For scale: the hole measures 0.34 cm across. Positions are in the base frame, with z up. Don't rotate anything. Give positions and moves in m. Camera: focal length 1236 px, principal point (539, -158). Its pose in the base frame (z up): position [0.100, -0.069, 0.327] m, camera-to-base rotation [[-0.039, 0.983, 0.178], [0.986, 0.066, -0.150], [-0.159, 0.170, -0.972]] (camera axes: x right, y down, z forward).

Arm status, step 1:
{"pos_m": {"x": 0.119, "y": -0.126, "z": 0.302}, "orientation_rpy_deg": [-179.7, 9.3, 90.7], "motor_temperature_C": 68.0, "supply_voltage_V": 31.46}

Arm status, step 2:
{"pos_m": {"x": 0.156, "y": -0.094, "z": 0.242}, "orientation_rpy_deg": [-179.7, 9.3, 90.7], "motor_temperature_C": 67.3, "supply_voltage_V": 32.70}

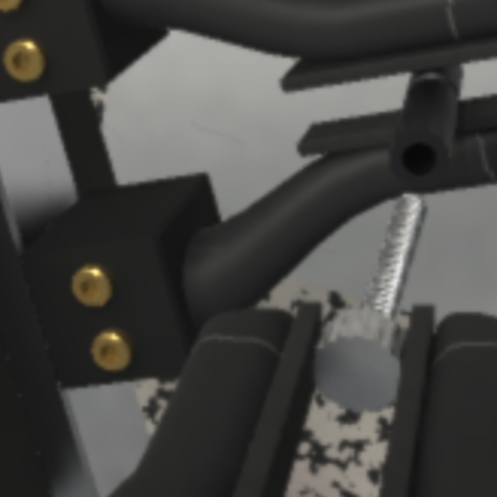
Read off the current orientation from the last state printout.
[-179.7, 9.3, 90.7]
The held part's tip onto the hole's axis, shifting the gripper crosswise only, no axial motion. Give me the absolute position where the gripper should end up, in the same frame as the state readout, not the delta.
{"x": 0.155, "y": -0.094, "z": 0.242}
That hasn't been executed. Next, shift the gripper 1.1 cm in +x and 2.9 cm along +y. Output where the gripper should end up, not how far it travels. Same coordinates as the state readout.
{"x": 0.167, "y": -0.065, "z": 0.242}
